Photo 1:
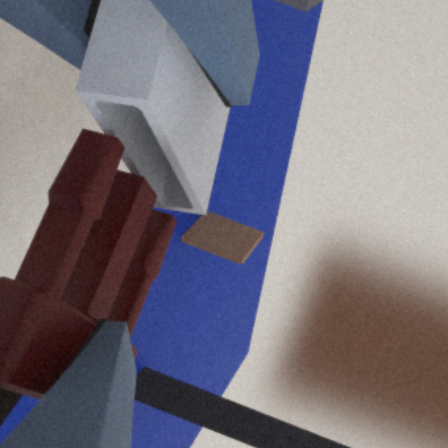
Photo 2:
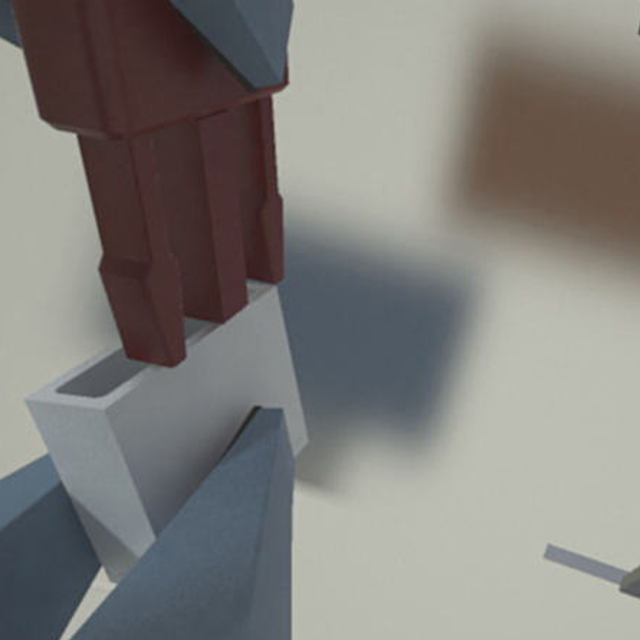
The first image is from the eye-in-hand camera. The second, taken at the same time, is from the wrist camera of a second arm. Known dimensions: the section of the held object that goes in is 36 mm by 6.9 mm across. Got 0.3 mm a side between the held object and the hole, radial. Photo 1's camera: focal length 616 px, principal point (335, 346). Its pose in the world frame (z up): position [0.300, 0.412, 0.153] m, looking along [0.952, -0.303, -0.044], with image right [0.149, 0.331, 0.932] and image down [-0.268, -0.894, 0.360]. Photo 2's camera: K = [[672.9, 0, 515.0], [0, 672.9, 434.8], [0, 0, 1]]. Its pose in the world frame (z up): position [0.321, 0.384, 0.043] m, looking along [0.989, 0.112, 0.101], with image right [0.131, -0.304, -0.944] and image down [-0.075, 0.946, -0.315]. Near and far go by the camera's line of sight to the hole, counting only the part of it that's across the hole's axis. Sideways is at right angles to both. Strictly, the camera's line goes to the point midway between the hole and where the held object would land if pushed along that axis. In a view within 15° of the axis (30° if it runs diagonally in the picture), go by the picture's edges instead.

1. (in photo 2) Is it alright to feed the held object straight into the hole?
No. Tilt the held object's tail end 6° left and 5° farther from the camera, pivoting on its leading end. Twist it 3° clockwise, as seen from its tail end. Move the held object 7 mm left and 1 mm closer to the camera. Then slide it straight in.
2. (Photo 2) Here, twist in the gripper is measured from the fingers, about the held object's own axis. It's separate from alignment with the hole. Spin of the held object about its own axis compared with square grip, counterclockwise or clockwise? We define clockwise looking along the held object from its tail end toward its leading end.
counterclockwise
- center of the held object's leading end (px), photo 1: (135, 180)
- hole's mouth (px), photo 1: (151, 163)
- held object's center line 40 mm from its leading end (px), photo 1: (52, 377)
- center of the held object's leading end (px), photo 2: (215, 312)
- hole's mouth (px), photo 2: (169, 333)
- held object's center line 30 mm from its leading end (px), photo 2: (186, 90)
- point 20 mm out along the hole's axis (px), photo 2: (125, 191)
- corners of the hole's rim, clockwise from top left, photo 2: (49, 392), (219, 285), (259, 289), (101, 399)
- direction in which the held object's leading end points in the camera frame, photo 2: [-0.14, 0.80, 0.58]
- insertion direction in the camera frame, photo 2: [0.00, 0.83, 0.56]
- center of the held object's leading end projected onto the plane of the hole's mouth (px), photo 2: (217, 321)
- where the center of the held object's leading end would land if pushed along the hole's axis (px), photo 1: (137, 173)
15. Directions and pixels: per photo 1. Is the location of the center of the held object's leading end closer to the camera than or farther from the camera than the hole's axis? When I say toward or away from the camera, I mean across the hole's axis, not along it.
farther
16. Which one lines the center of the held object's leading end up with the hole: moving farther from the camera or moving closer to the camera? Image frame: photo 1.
closer
